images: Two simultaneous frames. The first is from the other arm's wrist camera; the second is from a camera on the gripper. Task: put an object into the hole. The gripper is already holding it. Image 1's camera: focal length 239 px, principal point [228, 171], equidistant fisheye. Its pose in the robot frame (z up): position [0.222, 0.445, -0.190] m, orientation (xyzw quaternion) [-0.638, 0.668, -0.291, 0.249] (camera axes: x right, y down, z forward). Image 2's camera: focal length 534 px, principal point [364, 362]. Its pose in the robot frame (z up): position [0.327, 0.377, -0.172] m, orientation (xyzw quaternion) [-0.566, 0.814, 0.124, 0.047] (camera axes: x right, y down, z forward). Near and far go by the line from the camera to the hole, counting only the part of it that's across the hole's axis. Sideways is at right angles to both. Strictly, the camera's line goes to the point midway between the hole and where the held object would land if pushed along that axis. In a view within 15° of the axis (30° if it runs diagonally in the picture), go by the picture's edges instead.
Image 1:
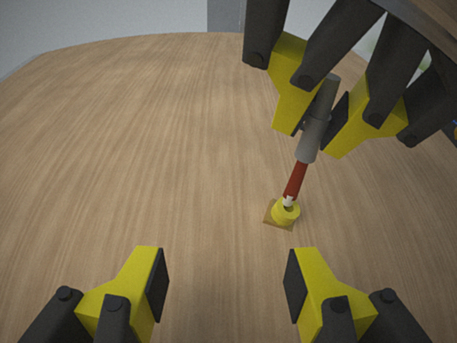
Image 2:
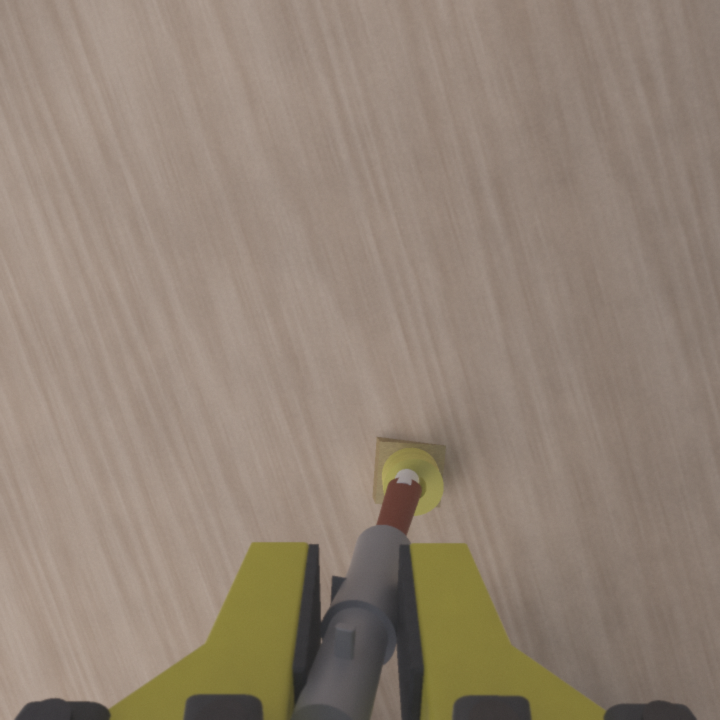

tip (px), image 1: [287, 202]
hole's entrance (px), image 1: [288, 207]
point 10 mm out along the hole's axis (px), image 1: [297, 196]
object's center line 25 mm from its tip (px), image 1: [300, 167]
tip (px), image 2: [407, 480]
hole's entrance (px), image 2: [413, 487]
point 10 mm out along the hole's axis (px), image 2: [418, 507]
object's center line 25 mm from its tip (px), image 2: [390, 533]
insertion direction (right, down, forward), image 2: [0.00, -0.17, 0.99]
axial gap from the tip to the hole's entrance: 1 mm
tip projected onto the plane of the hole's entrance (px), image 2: [407, 479]
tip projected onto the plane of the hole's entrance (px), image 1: [286, 203]

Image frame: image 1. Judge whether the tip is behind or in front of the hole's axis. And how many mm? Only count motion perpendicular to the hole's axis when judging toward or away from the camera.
behind, 1 mm

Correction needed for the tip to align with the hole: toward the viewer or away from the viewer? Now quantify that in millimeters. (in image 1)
toward, 1 mm

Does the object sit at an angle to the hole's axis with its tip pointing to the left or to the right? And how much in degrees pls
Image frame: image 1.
right, 11°

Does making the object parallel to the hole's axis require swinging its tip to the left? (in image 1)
yes
